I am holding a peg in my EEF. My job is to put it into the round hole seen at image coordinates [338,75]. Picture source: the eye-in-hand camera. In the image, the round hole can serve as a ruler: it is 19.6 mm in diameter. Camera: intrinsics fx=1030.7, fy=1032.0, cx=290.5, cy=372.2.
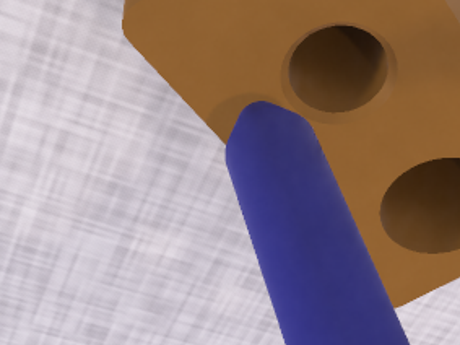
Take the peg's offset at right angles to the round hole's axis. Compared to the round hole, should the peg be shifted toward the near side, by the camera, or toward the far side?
Toward the near side, 1.8 mm.
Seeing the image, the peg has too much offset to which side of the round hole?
The left
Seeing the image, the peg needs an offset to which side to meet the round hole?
The right
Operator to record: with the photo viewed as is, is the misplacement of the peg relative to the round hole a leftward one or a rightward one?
Leftward
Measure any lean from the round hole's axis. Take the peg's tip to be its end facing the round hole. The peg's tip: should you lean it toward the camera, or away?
toward
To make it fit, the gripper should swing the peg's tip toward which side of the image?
Right
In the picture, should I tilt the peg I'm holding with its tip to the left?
No
